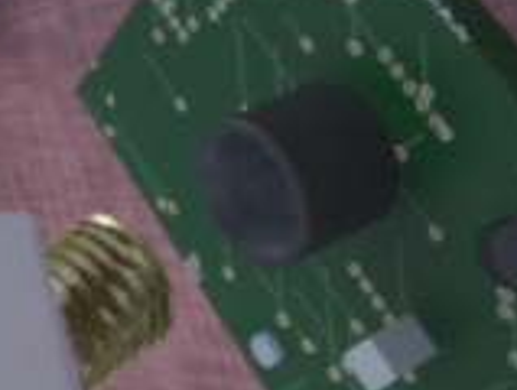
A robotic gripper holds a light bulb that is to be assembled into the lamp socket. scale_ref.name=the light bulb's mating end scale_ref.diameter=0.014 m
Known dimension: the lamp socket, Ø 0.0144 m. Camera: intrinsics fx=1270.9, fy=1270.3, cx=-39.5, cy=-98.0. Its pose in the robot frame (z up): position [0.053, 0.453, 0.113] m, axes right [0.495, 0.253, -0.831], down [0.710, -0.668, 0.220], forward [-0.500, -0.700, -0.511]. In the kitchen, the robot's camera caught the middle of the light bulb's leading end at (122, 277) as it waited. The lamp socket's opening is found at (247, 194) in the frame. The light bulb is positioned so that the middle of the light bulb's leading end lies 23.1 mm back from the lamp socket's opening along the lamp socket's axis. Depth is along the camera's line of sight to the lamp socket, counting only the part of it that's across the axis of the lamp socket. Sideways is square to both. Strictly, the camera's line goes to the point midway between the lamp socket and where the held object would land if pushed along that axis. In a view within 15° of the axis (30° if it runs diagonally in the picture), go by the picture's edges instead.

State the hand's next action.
Swing the light bulb's tail end 7° up in the image and 7° away from the camera, pivoting on its leading end. Shift the light bulb 2 mm up in the image and 6 mm away from the camera. Then slide it straight in.
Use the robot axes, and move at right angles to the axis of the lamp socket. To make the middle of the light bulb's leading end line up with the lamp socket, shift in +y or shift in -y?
-y
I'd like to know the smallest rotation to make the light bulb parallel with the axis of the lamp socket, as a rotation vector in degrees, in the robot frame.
[5, -9, 0]
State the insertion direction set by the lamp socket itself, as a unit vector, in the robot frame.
[0.00, 0.00, -1.00]
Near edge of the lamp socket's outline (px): (284, 176)
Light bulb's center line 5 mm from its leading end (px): (88, 300)
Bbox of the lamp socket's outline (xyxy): [202, 133, 296, 257]
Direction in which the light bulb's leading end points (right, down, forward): [0.72, -0.27, 0.64]
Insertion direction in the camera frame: [0.83, -0.22, 0.51]
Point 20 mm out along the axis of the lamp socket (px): (109, 259)
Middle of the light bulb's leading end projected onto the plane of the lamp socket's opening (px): (287, 197)
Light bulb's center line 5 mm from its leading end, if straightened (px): (82, 296)
